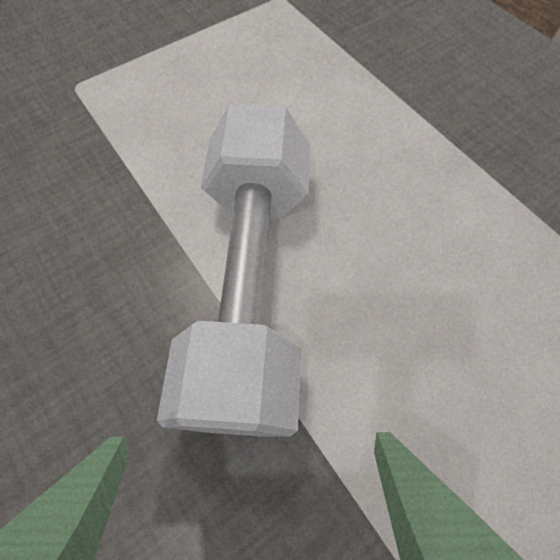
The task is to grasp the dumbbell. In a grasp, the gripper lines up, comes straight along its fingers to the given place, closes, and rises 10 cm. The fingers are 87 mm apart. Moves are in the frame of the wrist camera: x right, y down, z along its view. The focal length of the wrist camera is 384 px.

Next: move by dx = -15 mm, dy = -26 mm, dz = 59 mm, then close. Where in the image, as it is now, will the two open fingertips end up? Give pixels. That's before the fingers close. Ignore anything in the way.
(144, 344) and (316, 341)

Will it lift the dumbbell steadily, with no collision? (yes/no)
no

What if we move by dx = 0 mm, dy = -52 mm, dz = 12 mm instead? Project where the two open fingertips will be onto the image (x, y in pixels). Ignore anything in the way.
(139, 296) and (367, 293)

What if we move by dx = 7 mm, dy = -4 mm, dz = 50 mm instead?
(182, 392) and (363, 388)

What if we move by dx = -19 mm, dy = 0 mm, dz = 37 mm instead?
(117, 410) and (312, 407)

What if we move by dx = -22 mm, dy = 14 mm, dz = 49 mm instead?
(122, 430) and (304, 426)
